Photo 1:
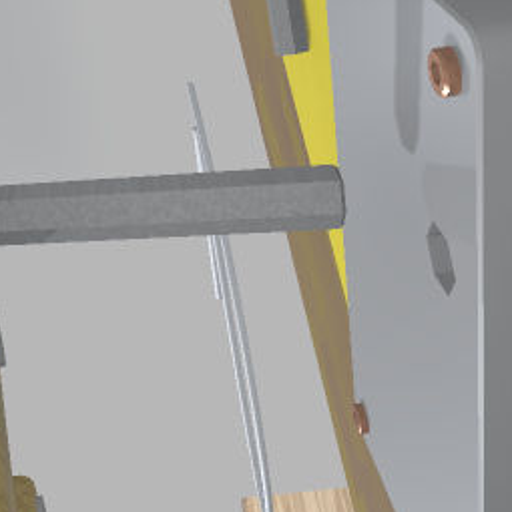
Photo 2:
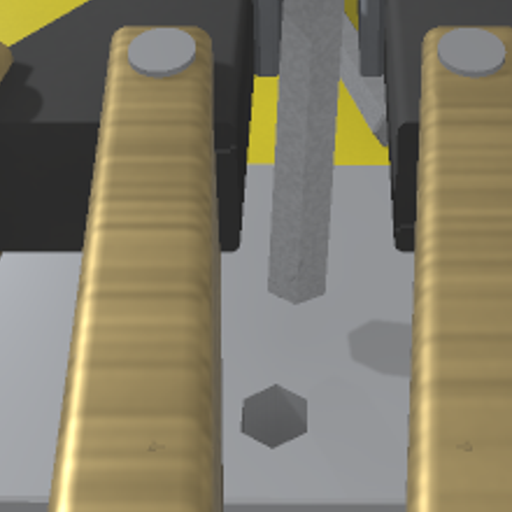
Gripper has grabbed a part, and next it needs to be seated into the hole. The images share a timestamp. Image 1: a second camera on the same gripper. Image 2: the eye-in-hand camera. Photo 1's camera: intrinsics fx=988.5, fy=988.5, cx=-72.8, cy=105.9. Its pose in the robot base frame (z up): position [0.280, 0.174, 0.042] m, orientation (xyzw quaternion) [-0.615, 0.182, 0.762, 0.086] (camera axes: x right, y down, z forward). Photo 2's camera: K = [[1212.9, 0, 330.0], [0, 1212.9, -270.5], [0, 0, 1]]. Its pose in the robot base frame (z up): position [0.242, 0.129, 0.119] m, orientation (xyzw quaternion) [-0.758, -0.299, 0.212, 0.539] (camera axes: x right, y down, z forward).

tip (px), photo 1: x=340, y=196
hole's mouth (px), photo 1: x=440, y=258
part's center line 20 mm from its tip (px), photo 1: x=155, y=206
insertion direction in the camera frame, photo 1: [0.97, -0.17, -0.18]
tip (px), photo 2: x=296, y=284
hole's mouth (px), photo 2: x=274, y=415
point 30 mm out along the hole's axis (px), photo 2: x=269, y=173
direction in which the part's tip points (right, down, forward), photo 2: [-0.06, 0.97, 0.24]
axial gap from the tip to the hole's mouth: 6.5 mm
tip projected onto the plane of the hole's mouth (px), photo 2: x=297, y=331
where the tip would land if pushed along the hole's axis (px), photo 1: x=402, y=187
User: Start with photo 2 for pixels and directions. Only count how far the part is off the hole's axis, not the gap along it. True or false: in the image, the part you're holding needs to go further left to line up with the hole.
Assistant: True
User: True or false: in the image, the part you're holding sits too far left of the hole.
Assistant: False
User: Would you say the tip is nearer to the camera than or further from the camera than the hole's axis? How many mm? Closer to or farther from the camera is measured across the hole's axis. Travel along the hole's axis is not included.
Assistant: 10.7 mm further
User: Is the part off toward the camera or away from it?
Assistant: away
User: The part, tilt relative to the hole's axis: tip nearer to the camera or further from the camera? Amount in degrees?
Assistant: 5 deg nearer
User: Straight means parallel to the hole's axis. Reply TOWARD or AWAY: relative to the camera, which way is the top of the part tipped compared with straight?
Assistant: AWAY
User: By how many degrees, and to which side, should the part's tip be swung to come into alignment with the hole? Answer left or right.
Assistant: 4 degrees, right
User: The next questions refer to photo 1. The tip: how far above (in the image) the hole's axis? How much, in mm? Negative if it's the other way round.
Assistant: 7.8
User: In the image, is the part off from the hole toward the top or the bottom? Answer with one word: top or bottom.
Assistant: top
